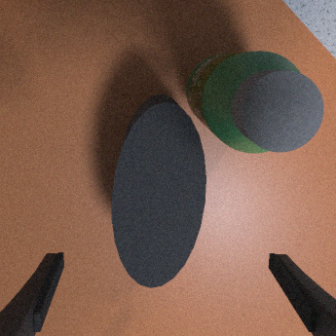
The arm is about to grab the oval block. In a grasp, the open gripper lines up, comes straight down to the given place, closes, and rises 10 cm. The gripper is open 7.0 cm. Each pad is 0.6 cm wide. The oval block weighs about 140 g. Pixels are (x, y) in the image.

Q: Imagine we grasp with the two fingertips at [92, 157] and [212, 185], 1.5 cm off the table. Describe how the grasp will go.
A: It's held firmly, and lifts cleanly.
